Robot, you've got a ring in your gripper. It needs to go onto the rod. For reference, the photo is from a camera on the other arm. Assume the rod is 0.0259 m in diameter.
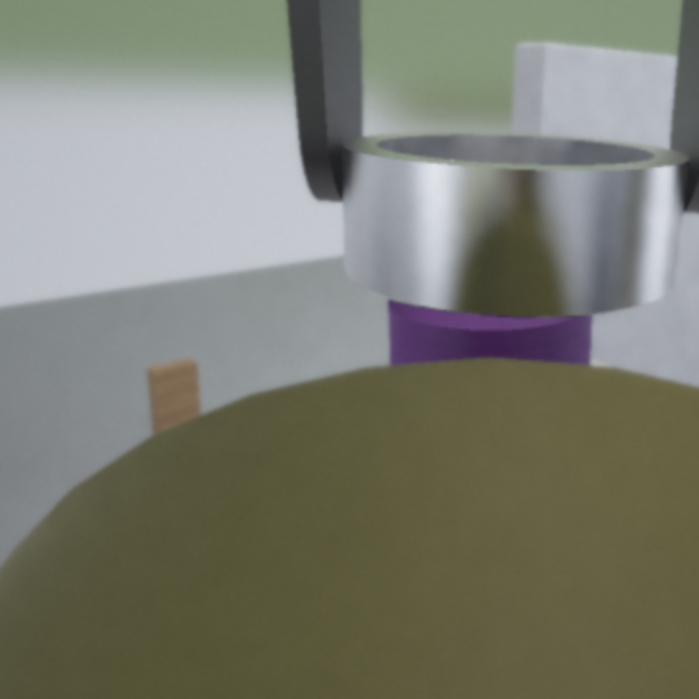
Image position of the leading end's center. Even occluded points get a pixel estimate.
[509, 267]

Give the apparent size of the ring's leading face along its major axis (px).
330 px

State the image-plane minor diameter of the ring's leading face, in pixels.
84 px

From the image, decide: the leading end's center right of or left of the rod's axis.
Right

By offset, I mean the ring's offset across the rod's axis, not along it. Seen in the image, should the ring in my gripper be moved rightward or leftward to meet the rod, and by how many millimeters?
Leftward, 2.4 mm

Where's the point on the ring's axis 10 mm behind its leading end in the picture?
[513, 187]

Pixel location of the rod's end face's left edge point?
[388, 298]

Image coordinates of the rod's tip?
[490, 298]

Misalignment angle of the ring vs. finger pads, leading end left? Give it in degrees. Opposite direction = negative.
0.7

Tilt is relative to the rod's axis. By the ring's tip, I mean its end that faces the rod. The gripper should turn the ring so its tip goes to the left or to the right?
So the tip goes to the right.

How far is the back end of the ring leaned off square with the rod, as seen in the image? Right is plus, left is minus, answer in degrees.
2.2°

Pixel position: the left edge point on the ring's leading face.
[347, 261]

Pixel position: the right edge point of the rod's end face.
[592, 299]

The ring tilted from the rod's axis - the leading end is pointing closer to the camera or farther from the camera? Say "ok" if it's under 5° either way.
ok

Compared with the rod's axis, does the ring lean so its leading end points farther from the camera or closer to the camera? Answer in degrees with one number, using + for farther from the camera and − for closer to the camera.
1.3

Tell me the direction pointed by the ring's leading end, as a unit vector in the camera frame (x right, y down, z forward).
[-0.04, 0.95, 0.30]

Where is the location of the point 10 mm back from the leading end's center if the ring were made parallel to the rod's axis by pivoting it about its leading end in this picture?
[510, 187]

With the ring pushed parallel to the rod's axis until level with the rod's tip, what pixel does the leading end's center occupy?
[509, 299]

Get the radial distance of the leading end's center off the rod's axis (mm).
2.5 mm

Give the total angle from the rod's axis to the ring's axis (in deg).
2.5°
